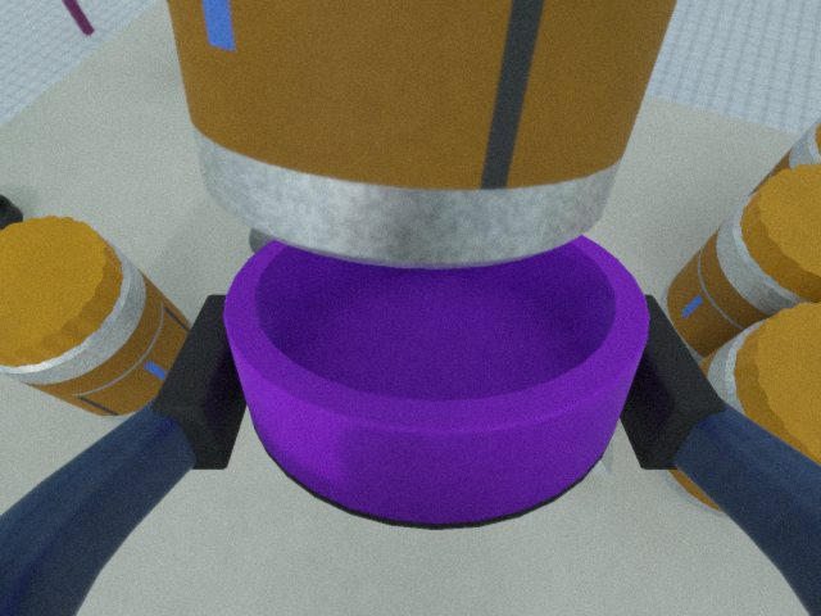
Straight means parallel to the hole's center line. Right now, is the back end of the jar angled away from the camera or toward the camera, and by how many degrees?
Toward the camera, 2 degrees
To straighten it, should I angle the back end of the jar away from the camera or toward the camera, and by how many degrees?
Away from the camera, 2 degrees
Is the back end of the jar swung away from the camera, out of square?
No
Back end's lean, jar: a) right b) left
a
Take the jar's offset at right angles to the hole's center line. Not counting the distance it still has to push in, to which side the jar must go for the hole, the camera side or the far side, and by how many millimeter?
To the far side, 2 mm.
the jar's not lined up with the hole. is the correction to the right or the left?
to the right
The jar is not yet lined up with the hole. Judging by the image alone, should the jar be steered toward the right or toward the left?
Toward the right
